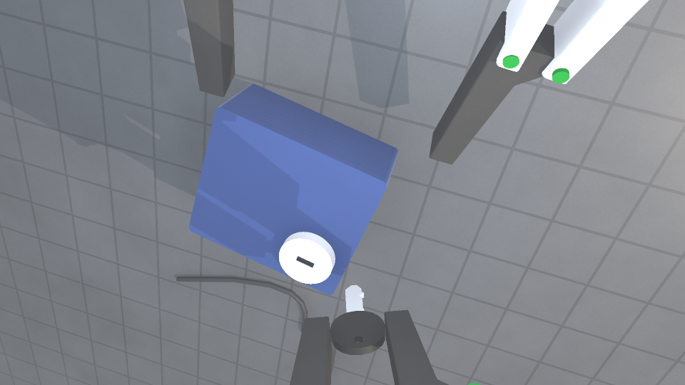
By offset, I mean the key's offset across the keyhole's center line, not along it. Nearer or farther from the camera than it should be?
farther

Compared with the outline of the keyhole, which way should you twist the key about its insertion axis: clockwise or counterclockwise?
Twist it clockwise.

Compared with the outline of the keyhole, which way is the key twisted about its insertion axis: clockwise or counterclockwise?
It's twisted counterclockwise.

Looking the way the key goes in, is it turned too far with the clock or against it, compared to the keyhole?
Against it

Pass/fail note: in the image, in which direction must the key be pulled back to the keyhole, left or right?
Left

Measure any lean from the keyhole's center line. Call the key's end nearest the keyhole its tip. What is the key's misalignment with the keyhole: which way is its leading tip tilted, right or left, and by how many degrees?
Left, 13 degrees

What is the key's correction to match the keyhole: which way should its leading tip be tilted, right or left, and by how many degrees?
Right, 13 degrees

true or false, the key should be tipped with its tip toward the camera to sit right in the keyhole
true
